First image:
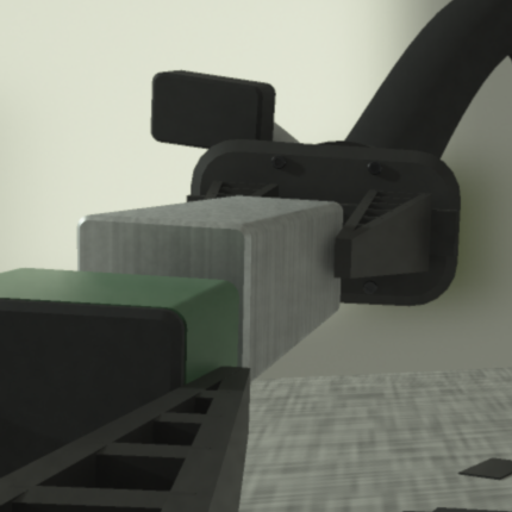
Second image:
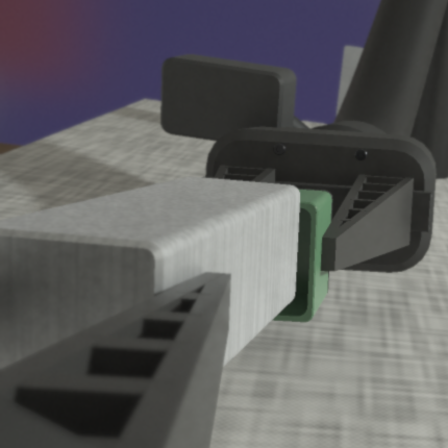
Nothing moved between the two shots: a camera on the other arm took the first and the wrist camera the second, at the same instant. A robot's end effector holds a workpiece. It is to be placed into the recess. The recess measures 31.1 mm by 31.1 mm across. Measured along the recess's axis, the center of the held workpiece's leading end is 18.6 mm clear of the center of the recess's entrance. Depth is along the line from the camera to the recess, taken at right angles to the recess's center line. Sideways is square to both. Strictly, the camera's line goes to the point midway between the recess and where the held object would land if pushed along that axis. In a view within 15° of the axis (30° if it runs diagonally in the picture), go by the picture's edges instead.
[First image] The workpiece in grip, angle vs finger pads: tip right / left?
left

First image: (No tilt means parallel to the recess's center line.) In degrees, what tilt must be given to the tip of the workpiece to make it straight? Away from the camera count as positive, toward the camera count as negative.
-3°

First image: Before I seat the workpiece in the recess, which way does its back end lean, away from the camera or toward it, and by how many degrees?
Toward the camera, by 3 degrees.

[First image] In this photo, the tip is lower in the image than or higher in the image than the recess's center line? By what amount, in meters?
higher, 0.0080 m

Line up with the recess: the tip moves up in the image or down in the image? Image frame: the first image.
down

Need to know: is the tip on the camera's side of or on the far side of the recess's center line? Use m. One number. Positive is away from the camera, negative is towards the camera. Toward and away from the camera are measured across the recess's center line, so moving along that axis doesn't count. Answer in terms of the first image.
-0.0046

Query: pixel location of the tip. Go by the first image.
x=161, y=305

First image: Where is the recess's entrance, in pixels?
x=124, y=382

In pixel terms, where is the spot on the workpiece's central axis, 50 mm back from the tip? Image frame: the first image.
x=248, y=270

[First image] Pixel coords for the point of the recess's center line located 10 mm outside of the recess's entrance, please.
x=147, y=367

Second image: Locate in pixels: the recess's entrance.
x=253, y=259

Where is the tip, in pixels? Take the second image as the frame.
x=239, y=239

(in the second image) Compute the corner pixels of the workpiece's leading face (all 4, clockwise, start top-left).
x=185, y=179, x=297, y=188, x=292, y=299, x=181, y=289

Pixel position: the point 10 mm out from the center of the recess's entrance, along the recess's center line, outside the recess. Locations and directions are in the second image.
x=244, y=267

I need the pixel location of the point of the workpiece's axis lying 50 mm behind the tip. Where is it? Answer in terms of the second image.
x=154, y=284

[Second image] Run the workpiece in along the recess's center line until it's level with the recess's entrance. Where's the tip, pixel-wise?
x=256, y=227

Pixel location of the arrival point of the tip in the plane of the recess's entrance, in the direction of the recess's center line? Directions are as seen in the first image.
x=121, y=324

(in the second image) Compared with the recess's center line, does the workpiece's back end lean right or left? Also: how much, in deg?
left, 3°

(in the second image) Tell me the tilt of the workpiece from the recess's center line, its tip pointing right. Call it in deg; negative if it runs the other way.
3
